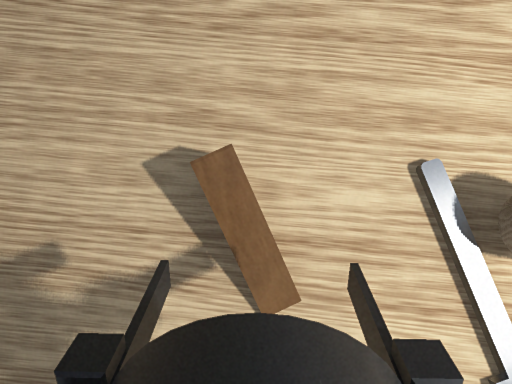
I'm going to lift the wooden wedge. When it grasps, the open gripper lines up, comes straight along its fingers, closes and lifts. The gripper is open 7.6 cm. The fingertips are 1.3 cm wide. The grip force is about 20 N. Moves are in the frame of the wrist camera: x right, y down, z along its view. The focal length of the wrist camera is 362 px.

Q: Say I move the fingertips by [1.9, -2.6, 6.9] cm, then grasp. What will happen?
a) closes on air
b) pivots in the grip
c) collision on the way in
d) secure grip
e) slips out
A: c
